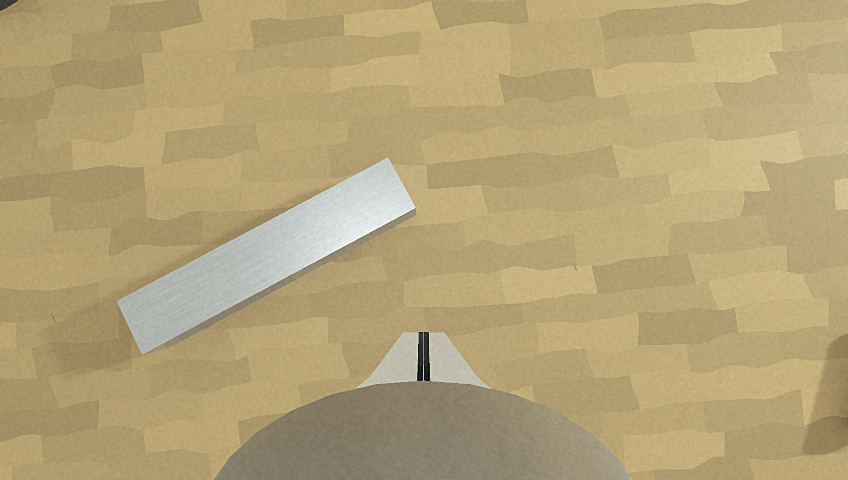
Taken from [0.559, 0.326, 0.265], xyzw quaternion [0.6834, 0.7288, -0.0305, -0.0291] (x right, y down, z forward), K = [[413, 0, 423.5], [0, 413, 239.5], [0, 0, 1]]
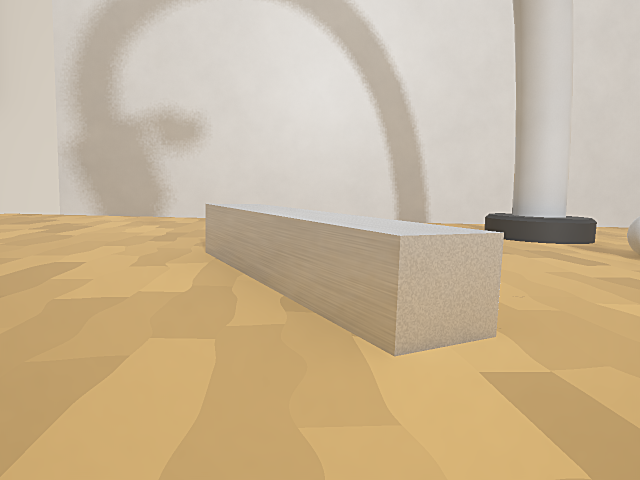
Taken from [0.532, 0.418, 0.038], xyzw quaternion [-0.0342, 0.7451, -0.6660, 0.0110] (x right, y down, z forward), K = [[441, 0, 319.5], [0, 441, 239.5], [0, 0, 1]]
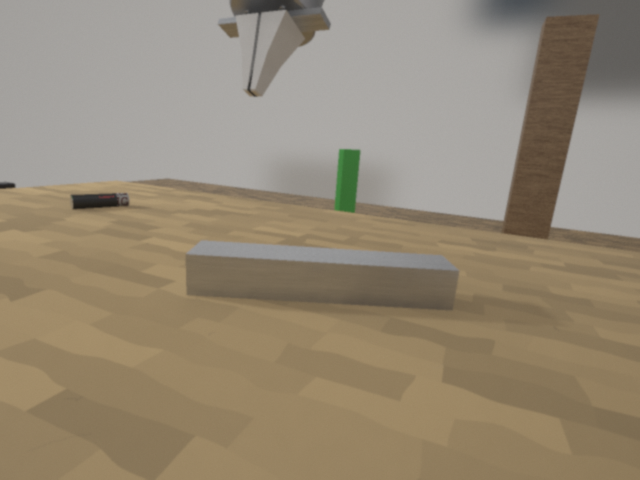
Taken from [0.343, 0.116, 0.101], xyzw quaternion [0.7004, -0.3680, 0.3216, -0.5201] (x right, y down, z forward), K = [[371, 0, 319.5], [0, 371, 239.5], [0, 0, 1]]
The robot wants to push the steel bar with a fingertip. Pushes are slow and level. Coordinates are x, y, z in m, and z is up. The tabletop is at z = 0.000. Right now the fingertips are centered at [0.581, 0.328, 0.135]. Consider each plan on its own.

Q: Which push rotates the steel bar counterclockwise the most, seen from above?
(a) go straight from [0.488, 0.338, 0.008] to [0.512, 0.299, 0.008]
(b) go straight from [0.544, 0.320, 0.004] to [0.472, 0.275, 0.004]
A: (b)

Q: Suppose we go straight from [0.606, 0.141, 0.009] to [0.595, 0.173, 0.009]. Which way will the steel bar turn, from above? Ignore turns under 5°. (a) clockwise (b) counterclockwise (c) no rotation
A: c

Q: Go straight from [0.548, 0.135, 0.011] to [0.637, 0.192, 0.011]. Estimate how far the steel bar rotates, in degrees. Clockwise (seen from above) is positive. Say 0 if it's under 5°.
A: -35

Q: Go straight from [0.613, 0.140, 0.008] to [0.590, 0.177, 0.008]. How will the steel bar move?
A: It slides along with almost no turn.

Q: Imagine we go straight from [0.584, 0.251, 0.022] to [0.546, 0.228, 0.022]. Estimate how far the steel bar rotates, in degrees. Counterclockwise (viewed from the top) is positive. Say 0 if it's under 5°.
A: -20

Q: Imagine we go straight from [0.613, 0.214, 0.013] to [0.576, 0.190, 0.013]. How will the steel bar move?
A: It slides, and turns clockwise by about 15° (seen from above).

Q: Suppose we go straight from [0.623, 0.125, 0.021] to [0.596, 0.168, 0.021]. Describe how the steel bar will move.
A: It slides along with almost no turn.

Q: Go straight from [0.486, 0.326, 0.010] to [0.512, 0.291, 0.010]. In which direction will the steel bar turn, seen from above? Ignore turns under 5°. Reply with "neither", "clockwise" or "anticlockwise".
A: neither
